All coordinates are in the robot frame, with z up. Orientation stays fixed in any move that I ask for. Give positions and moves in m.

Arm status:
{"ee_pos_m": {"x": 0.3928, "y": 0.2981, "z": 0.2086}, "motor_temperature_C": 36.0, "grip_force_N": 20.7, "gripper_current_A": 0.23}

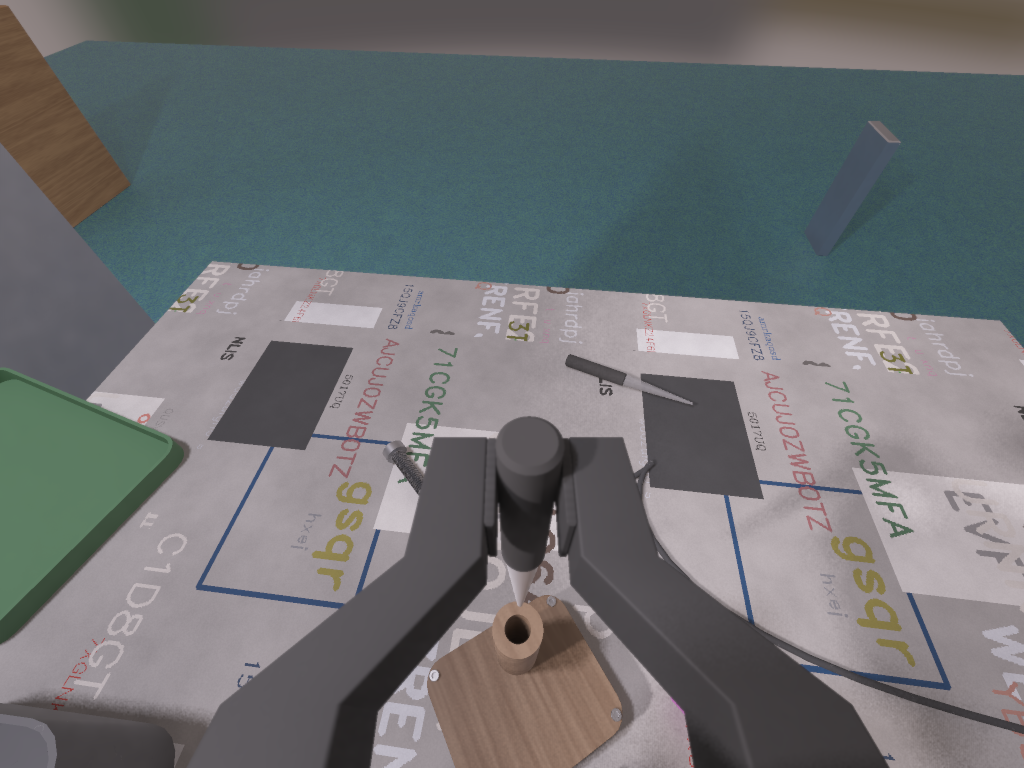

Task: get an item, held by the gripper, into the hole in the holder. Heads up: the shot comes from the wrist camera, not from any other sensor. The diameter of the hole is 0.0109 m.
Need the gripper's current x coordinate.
0.3928
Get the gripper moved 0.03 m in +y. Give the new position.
{"x": 0.3928, "y": 0.3281, "z": 0.2086}
